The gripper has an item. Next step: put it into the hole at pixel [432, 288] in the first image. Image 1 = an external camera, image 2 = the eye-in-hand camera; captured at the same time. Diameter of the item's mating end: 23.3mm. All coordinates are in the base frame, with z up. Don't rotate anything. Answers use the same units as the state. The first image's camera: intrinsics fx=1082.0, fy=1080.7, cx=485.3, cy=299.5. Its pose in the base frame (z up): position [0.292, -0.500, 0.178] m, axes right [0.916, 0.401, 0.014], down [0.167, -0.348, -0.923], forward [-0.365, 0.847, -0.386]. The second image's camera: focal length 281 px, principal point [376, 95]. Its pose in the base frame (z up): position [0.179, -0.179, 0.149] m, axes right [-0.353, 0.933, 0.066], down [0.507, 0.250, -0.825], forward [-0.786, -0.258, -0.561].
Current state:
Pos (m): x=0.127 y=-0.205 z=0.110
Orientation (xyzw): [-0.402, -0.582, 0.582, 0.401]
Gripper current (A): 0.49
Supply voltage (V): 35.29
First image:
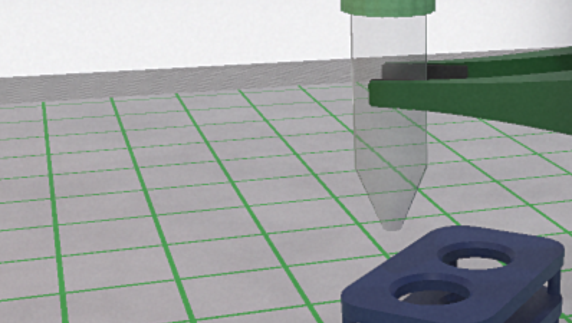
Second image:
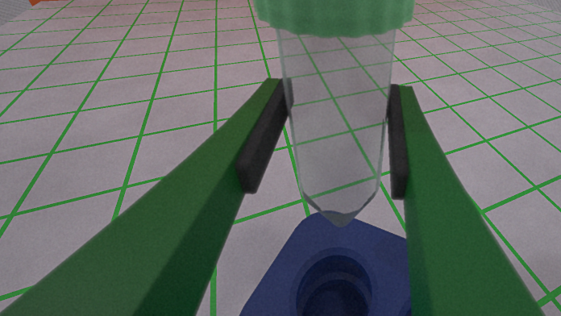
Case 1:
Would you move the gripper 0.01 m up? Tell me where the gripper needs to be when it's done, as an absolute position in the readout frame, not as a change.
x=0.127 y=-0.205 z=0.120

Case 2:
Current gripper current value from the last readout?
0.49 A
